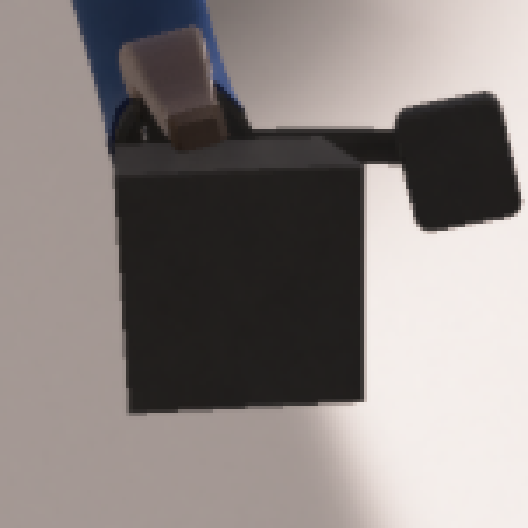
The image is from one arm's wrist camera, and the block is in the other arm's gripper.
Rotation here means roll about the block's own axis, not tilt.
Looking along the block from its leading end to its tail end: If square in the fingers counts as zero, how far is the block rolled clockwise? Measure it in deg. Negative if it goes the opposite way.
12

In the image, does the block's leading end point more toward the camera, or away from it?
Toward

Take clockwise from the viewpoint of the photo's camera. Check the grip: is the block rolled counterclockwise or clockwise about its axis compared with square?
Clockwise
